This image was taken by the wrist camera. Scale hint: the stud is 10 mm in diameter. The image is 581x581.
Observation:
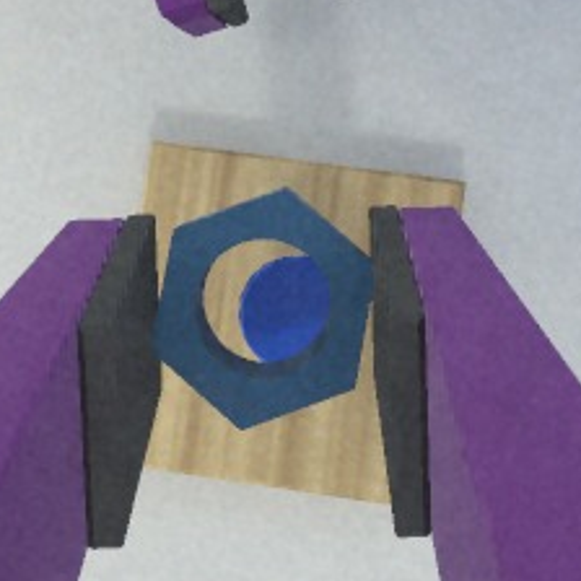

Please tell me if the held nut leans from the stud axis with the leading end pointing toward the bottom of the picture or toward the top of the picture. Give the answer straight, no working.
Up
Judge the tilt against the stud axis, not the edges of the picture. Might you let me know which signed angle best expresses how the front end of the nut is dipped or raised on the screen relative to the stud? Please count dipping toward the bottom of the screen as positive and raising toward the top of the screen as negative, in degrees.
-5°
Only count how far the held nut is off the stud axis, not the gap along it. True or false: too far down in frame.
False
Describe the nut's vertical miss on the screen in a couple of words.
Too far up
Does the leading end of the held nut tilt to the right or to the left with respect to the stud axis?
Left
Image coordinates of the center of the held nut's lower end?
(266, 297)
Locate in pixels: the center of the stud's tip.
(294, 314)
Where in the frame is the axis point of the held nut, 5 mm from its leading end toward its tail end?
(265, 303)
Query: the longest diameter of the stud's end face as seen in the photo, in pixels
115 px
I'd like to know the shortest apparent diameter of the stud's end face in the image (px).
111 px
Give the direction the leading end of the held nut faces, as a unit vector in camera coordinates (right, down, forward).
[0.00, 0.13, 0.99]
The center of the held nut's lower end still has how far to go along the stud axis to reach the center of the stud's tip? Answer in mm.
Unclear when looking along the axis: roughly 2 to 15 mm. A side view would help.
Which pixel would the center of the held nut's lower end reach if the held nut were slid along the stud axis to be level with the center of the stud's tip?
(271, 296)
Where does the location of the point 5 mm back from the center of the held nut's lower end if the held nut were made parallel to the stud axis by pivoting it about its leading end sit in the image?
(261, 298)
